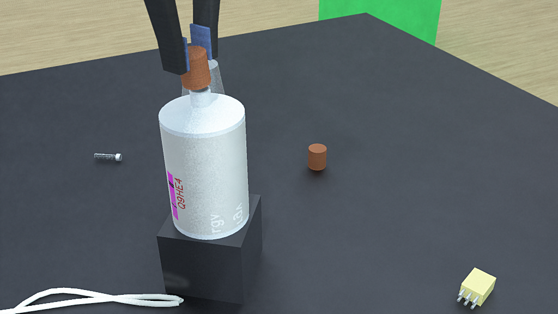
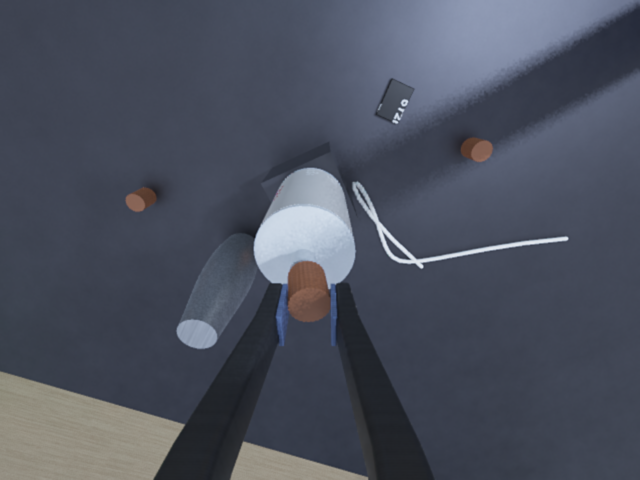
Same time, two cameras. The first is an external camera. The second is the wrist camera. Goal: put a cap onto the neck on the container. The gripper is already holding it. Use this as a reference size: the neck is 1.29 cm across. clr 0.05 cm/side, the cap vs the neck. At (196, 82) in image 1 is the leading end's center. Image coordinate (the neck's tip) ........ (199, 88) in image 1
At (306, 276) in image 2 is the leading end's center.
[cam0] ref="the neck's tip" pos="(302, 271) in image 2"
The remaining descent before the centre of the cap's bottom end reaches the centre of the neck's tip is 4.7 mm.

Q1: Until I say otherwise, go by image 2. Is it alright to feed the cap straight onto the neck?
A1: Not yet. Swing the cap's tail end 7° left, pivoting on its leading end. Move the cap 0.21 cm left. Then guide it straight on.
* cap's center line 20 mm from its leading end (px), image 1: (191, 52)
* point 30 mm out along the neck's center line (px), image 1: (195, 41)
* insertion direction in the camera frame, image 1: [0.01, 0.84, 0.54]
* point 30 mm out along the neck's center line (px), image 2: (297, 315)
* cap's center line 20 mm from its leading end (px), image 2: (309, 305)
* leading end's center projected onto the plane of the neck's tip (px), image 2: (307, 271)
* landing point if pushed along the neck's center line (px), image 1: (197, 89)
